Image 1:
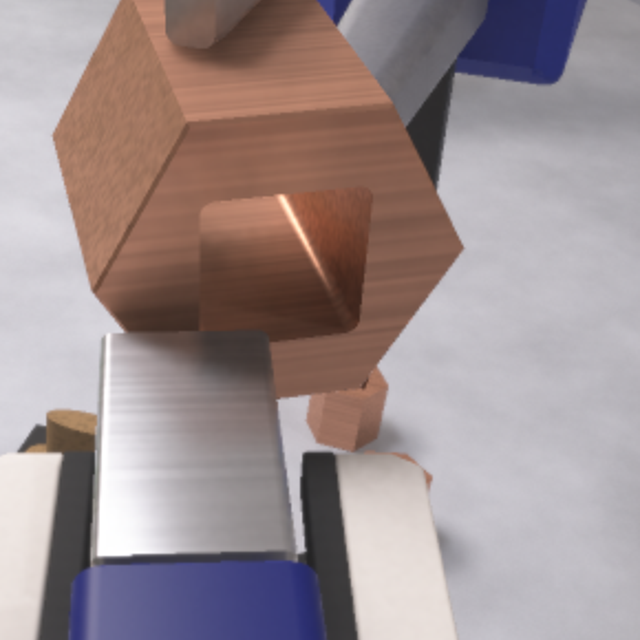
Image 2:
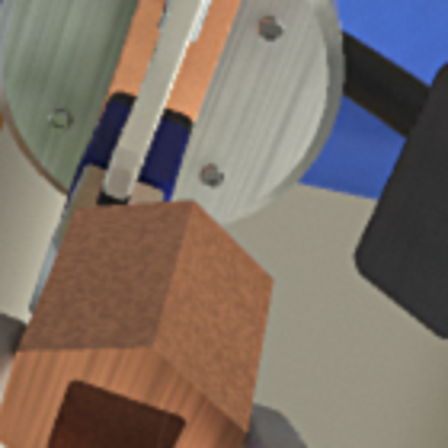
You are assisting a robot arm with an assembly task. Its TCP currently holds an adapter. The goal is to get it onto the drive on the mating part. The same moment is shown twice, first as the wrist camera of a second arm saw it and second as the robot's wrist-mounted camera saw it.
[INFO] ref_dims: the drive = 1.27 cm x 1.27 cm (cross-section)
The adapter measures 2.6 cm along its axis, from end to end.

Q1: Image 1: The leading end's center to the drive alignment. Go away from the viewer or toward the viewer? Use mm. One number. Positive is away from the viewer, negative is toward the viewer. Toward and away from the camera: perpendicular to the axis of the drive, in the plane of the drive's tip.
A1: 7.8

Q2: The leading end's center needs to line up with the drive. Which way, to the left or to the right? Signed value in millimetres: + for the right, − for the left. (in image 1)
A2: -8.4

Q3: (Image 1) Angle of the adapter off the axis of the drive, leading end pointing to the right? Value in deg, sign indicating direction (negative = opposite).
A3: 10

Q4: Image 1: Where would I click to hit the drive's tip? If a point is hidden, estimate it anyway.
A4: [185, 388]

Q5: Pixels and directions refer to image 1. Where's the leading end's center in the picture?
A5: [283, 271]

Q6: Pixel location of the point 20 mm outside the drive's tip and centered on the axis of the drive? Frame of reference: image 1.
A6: [179, 251]

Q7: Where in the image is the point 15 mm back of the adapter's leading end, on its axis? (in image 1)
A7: [238, 177]

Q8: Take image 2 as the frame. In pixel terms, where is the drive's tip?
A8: [82, 296]

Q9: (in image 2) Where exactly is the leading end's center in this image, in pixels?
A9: [159, 284]

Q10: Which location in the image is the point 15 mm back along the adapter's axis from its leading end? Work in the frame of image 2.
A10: [134, 367]

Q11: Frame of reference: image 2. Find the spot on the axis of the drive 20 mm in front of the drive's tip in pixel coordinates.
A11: [49, 384]

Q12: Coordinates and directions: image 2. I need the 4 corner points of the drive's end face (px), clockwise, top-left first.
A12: [55, 249], [132, 278], [108, 340], [33, 313]

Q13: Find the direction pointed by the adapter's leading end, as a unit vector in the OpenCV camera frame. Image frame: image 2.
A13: [0.17, -0.54, 0.83]

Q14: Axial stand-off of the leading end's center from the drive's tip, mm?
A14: 3.2 mm

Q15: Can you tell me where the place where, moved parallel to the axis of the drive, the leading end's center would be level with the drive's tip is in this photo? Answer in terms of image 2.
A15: [162, 272]

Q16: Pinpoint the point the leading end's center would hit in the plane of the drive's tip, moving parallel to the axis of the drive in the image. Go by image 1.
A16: [287, 295]

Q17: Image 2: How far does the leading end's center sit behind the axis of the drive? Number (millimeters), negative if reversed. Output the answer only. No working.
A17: -7.3

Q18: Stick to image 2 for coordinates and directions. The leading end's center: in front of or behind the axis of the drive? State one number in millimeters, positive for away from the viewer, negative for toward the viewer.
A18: -7.3
